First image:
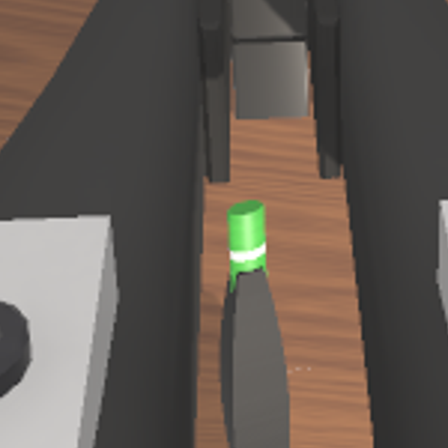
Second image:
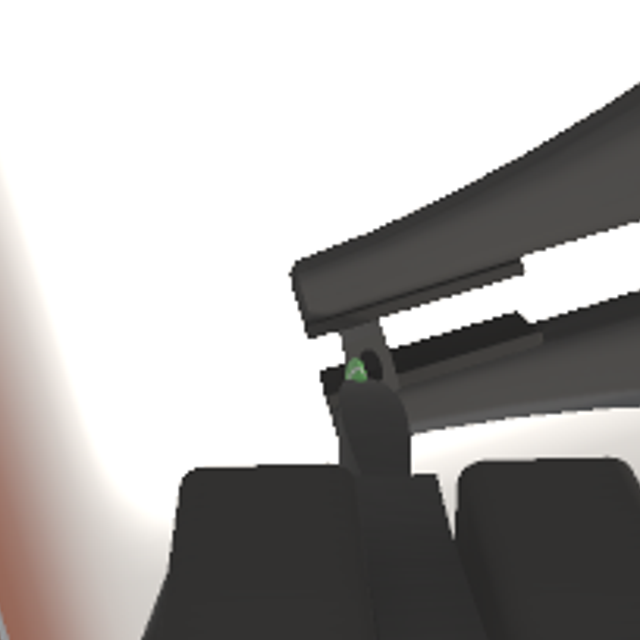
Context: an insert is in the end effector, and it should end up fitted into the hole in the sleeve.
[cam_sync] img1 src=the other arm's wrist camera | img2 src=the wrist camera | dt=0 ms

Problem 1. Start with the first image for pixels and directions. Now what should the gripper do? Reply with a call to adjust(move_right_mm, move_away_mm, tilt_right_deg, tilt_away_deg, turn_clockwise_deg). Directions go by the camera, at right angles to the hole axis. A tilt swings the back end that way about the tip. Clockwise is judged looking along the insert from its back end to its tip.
adjust(2.9, -1.8, 0, 0, -16)
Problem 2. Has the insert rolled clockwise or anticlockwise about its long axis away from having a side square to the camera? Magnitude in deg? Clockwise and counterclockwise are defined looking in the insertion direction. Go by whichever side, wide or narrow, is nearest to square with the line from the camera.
Hard to tell from this view: probably between 24° clockwise and 5° anticlockwise. A closer look or another angle would help.
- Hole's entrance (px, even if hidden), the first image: (271, 101)
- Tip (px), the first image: (245, 207)
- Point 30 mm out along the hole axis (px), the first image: (280, 346)
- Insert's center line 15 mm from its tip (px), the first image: (251, 324)
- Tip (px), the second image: (355, 375)
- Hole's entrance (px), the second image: (371, 367)
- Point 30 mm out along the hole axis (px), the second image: (393, 443)
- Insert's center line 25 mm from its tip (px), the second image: (372, 445)
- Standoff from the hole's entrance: 14 mm
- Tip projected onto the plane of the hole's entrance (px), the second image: (348, 346)
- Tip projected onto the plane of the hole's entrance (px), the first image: (239, 90)
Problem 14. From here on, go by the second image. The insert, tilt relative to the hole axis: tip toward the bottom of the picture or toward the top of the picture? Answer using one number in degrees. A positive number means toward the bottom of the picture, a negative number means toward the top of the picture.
0
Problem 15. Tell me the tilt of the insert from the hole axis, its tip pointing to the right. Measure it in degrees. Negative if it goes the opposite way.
0
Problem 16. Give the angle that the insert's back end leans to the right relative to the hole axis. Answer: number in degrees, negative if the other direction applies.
0
